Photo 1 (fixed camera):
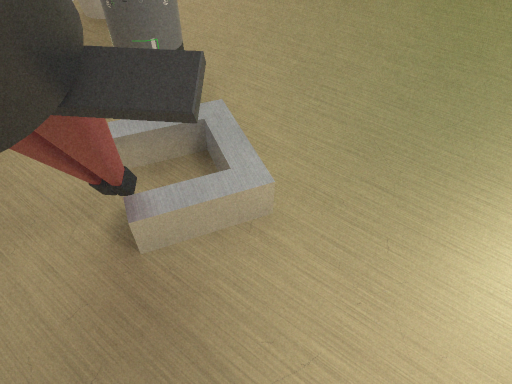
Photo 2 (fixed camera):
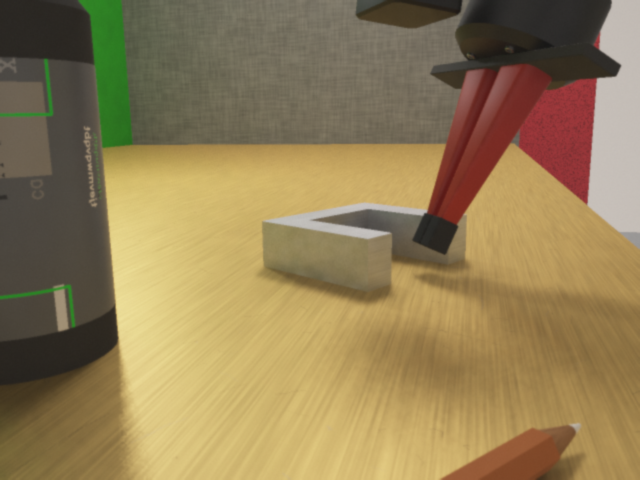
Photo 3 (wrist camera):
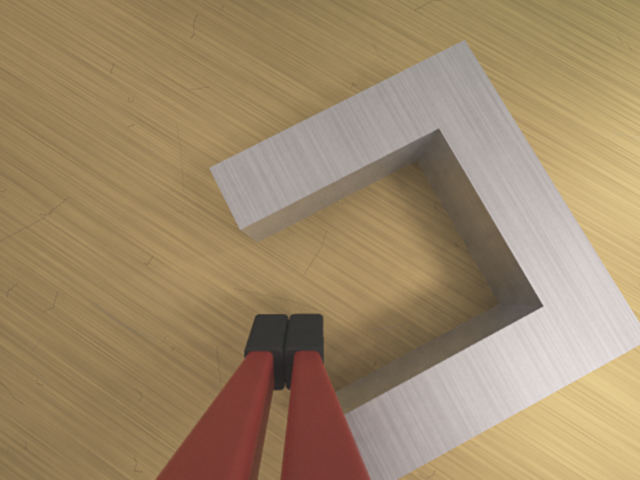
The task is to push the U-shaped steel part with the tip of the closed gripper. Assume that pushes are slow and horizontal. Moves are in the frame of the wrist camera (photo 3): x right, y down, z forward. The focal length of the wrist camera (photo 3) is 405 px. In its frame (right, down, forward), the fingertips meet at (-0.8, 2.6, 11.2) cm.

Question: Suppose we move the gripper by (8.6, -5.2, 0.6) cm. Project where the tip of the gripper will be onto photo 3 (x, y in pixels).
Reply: (588, 147)

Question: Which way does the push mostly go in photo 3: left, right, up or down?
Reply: right

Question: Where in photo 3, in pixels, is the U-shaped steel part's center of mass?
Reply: (433, 243)

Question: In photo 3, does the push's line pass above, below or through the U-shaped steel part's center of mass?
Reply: Through it

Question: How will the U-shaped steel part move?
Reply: It slides along with almost no turn.

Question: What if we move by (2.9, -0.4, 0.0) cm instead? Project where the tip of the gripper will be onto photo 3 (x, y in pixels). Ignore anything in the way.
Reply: (393, 317)
